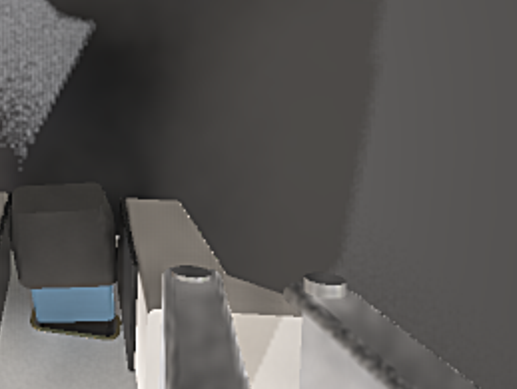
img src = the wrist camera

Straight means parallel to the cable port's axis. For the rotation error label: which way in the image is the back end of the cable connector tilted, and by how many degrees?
Left, 6°

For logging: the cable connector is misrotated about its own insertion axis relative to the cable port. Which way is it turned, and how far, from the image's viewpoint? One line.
counterclockwise 8 degrees

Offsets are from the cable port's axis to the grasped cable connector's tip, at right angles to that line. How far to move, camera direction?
1 mm toward the camera.

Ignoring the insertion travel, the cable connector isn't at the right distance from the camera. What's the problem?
It's too far from the camera.

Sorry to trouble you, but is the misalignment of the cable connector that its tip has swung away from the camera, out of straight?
Yes
